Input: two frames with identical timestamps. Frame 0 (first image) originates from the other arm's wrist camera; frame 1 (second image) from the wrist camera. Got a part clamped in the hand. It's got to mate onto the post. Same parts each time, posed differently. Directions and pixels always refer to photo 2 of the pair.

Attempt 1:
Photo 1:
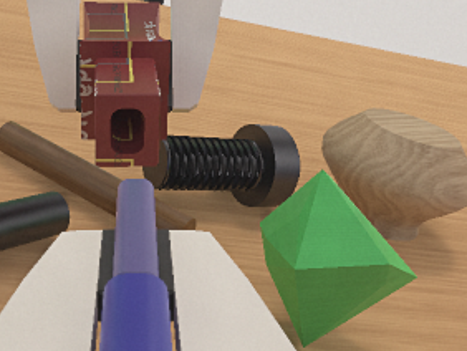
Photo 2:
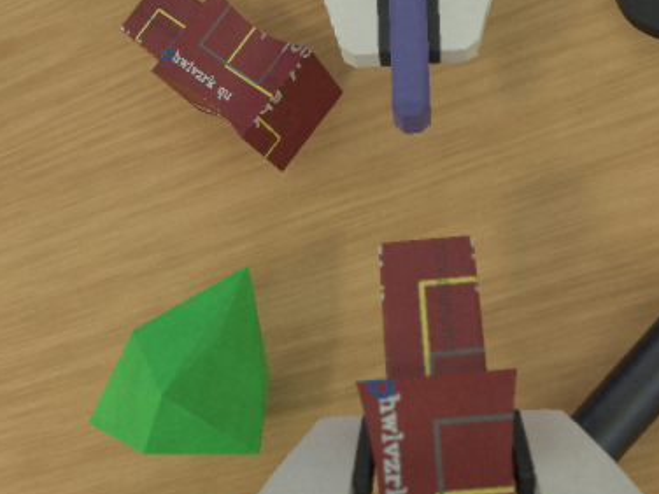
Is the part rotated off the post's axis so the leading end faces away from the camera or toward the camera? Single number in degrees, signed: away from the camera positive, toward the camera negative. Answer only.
6
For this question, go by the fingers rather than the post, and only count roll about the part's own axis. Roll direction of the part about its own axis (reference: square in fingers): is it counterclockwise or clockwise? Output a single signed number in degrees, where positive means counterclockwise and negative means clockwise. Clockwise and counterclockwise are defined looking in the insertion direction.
1
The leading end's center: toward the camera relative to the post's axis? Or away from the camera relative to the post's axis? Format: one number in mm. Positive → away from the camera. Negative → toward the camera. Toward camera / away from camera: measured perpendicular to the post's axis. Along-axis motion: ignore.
-3.8
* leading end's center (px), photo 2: (427, 259)
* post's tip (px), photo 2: (412, 124)

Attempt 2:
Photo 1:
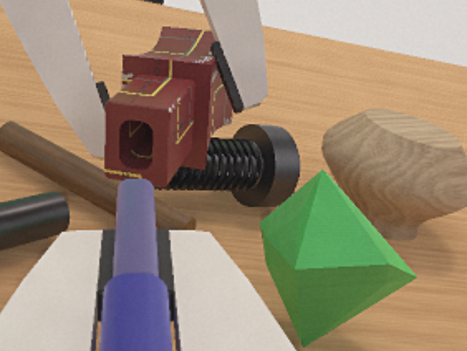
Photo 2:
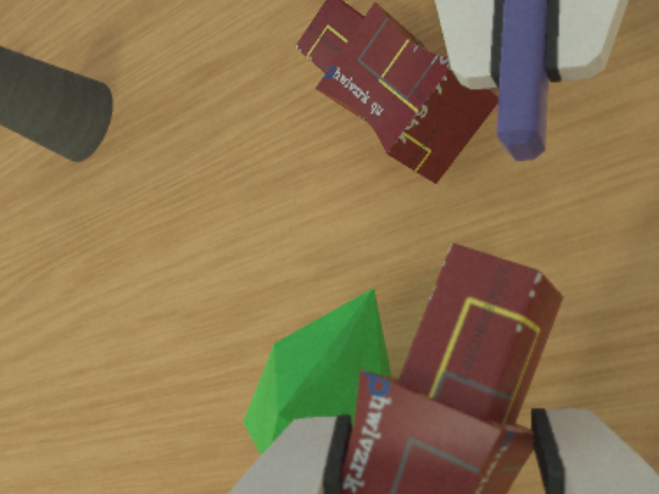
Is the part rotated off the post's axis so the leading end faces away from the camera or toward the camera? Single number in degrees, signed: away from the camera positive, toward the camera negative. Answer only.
-5
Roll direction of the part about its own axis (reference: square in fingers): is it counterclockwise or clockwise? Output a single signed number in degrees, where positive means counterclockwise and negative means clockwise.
21
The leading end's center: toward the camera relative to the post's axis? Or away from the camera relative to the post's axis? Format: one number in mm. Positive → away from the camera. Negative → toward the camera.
-2.8
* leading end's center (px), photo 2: (510, 270)
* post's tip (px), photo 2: (520, 152)

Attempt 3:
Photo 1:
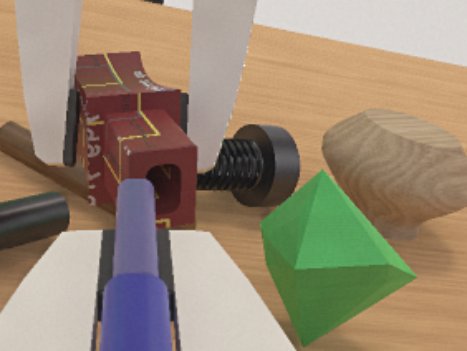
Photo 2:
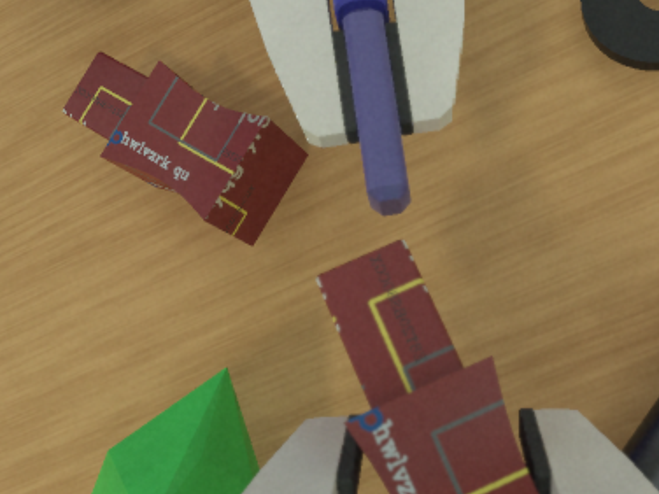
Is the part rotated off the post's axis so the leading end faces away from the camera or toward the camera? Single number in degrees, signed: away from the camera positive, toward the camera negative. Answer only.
1
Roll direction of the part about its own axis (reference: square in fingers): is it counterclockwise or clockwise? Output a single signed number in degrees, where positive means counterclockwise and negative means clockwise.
0
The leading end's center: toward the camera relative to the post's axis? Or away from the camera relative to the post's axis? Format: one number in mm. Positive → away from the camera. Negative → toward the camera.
2.7
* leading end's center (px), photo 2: (365, 272)
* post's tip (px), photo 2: (391, 207)

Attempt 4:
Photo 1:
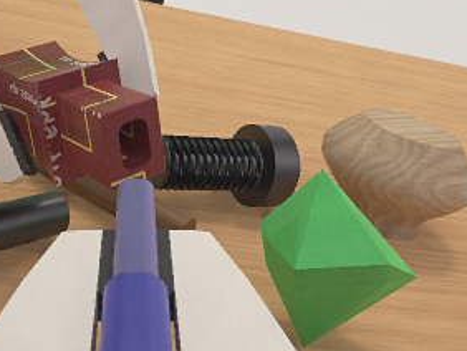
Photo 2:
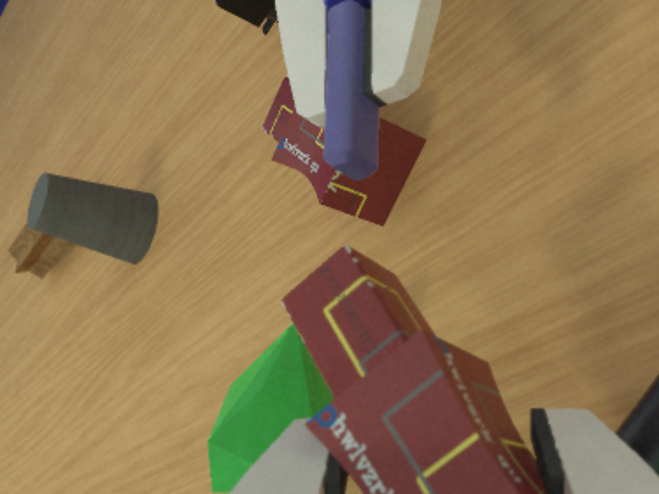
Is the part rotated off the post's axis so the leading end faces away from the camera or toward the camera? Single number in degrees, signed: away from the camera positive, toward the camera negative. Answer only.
18
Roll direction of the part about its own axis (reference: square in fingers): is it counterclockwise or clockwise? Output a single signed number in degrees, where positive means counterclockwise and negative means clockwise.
26
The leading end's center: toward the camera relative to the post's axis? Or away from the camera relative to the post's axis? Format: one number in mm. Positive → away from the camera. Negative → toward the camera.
-1.8
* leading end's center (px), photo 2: (340, 286)
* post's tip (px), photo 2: (351, 171)

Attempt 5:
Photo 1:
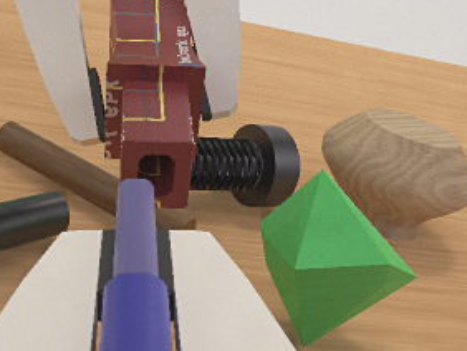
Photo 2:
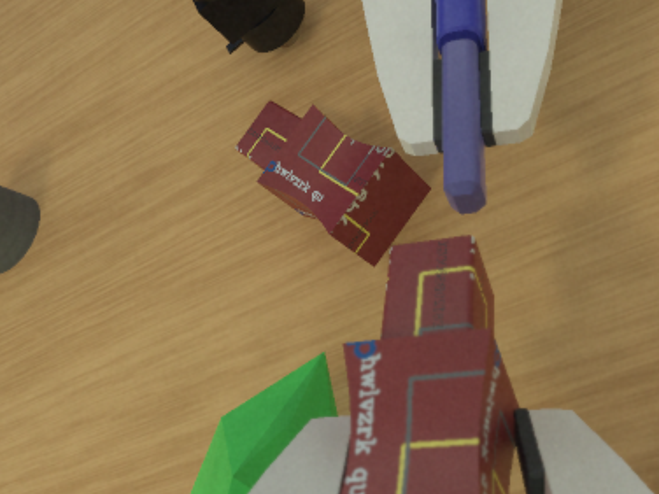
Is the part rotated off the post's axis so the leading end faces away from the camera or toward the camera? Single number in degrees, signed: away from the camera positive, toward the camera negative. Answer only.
15
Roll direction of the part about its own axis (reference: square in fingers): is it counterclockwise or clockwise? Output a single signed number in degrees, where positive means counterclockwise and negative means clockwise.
13
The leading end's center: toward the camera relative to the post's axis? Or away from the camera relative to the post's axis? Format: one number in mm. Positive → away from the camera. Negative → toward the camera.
1.6
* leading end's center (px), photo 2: (444, 272)
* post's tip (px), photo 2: (465, 204)
